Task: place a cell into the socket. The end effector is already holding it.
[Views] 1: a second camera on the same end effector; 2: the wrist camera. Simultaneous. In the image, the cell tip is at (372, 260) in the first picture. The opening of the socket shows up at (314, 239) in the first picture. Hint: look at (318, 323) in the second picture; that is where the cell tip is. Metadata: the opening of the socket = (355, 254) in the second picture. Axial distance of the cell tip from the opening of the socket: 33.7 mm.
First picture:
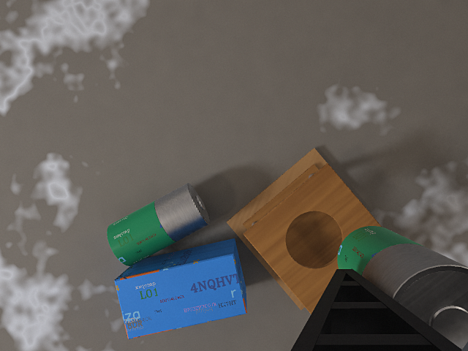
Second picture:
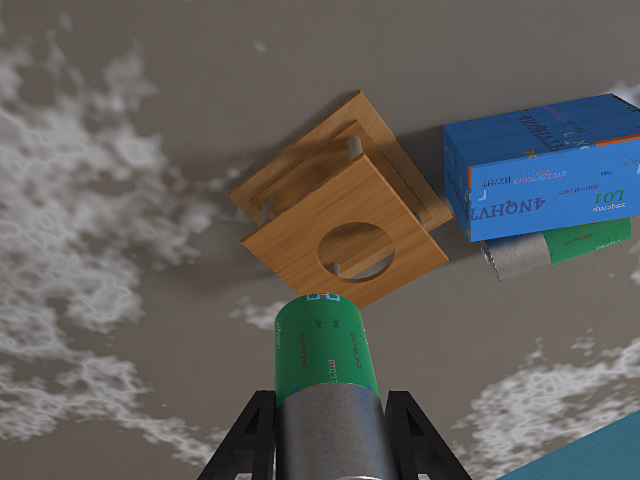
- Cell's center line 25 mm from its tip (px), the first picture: (400, 283)
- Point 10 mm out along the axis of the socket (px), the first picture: (319, 244)
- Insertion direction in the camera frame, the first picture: [0.02, -0.01, 1.00]
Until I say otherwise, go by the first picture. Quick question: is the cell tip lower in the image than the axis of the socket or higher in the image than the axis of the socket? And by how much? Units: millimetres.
0.1 mm lower
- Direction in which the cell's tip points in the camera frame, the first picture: [0.11, -0.01, 0.99]
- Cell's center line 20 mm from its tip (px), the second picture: (325, 381)
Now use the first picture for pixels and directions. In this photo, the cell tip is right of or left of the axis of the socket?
Right
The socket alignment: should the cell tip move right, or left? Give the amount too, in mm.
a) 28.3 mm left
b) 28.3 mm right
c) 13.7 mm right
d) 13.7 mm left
d
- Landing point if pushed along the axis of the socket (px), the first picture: (342, 240)
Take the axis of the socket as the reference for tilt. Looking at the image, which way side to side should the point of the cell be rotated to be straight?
Left
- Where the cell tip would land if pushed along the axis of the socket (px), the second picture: (318, 253)
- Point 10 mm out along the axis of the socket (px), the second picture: (357, 272)
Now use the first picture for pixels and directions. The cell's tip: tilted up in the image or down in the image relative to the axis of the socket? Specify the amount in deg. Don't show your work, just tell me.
0°
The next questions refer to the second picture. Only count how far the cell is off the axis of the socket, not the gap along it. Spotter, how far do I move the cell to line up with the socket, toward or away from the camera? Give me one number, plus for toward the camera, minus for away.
-1.3 mm
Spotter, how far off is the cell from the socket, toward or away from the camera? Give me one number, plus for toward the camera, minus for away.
+1.3 mm
